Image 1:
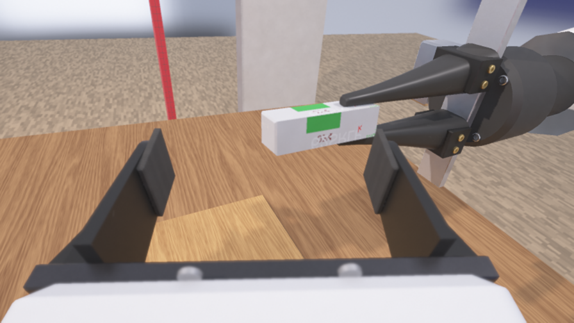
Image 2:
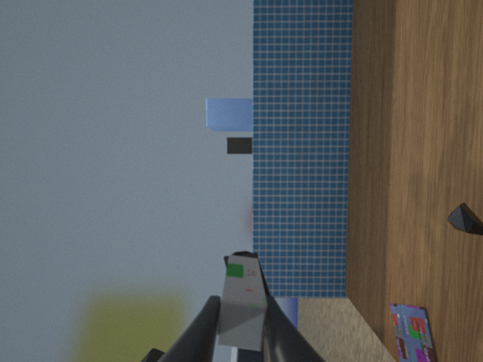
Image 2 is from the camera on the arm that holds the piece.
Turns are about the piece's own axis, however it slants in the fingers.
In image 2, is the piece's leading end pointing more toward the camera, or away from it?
away

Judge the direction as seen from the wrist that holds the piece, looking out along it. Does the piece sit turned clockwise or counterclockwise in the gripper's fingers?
clockwise

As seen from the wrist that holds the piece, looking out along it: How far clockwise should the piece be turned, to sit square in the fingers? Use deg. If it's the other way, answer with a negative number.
-8

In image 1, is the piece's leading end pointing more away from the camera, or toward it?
toward
